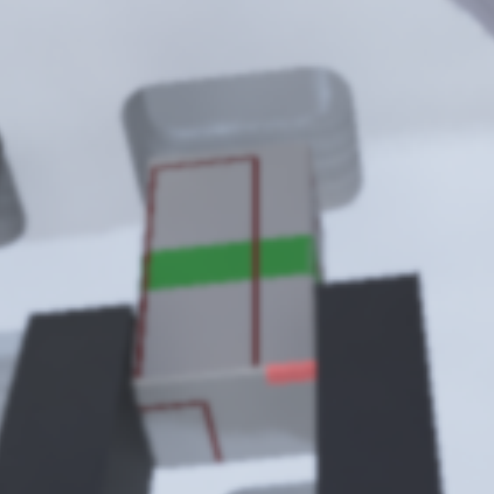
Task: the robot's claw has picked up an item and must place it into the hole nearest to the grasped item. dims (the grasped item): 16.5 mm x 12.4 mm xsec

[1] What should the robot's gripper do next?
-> It's lined up and straight, so slide it straight in.
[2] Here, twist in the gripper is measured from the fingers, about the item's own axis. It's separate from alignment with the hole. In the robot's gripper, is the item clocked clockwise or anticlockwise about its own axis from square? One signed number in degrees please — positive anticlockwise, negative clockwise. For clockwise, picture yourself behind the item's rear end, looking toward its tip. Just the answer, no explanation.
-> 0
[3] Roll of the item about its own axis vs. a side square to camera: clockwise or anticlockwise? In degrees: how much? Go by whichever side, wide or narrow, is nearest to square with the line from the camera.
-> 9 degrees anticlockwise
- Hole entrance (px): (244, 149)
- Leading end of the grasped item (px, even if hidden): (237, 192)
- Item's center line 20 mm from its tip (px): (235, 331)
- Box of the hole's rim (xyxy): [113, 61, 367, 231]
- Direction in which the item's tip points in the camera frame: [-0.05, -0.66, 0.75]
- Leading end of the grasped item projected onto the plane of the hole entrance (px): (237, 163)
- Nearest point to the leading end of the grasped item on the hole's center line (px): (245, 178)
